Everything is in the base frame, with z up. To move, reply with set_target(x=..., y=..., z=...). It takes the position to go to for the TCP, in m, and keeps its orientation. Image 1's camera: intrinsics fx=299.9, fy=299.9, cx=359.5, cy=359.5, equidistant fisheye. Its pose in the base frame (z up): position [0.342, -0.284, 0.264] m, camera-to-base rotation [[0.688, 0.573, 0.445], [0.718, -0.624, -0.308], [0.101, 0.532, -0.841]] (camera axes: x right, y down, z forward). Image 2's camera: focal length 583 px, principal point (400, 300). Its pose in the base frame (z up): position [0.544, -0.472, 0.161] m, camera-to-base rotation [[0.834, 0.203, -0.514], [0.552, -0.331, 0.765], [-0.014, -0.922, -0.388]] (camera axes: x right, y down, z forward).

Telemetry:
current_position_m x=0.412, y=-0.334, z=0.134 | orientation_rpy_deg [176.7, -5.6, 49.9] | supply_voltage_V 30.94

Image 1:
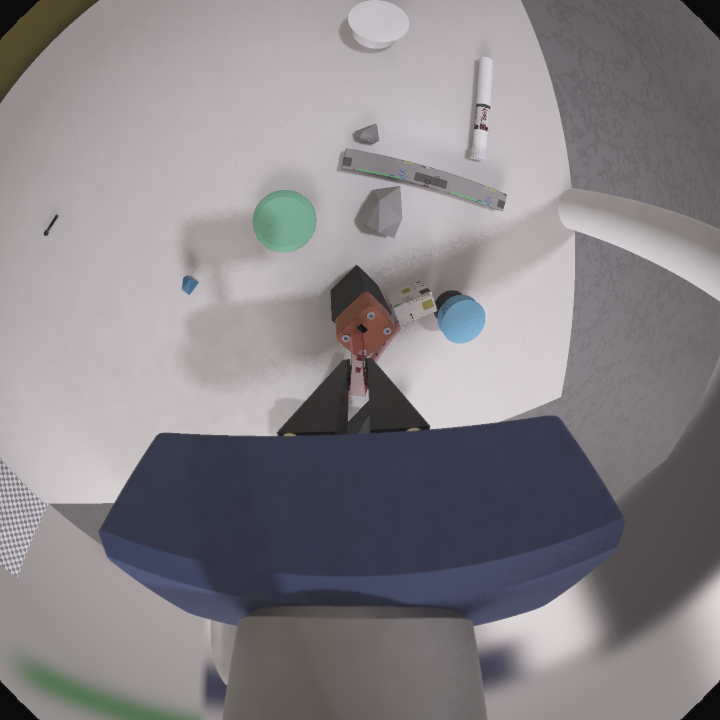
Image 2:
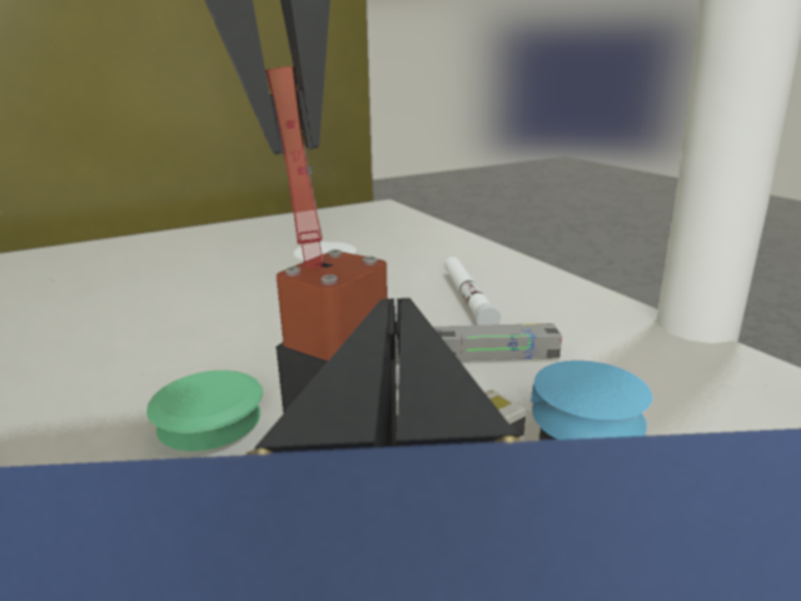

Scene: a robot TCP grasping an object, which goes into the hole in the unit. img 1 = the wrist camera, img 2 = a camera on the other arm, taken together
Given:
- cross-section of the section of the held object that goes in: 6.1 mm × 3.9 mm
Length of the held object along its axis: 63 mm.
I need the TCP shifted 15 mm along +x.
set_target(x=0.427, y=-0.334, z=0.134)
